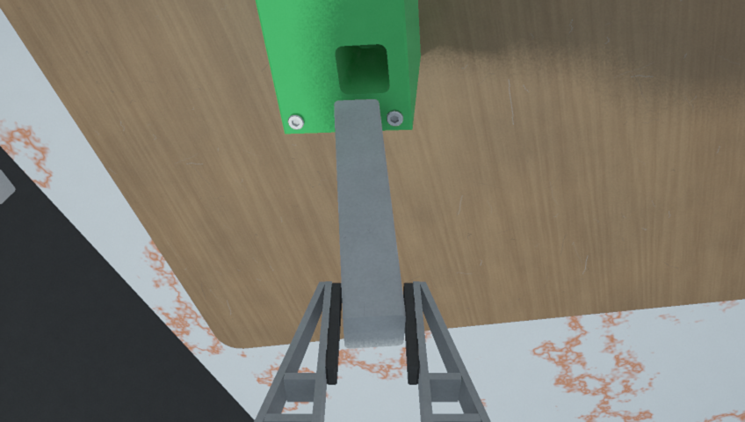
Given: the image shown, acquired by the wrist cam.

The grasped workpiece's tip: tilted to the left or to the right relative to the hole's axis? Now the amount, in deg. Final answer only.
left, 12.9°
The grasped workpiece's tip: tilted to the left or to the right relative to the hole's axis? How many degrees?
left, 12.9°
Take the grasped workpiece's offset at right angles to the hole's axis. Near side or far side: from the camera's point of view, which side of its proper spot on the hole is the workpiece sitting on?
Far side
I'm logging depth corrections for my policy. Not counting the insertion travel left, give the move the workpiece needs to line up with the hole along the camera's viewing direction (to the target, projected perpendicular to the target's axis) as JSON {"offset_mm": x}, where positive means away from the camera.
{"offset_mm": -14.5}
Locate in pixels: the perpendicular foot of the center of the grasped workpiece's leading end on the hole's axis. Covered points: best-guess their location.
(360, 76)
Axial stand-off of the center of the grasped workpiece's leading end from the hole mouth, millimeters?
4.5 mm
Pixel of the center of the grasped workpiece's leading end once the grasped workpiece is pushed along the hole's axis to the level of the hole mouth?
(358, 111)
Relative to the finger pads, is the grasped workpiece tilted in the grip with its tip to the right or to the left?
left
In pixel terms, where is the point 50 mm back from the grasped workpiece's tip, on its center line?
(366, 236)
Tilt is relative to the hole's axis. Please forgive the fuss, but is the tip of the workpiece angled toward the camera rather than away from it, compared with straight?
Yes
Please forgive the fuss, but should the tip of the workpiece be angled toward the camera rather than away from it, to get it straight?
No
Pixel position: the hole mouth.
(362, 70)
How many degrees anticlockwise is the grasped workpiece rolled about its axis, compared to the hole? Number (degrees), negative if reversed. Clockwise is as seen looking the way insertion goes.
-6.4
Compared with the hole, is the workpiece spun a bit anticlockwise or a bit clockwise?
clockwise
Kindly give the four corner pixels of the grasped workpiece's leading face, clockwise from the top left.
(333, 100), (379, 99), (378, 133), (335, 135)
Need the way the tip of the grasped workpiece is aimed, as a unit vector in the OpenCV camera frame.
[-0.07, -0.75, 0.66]
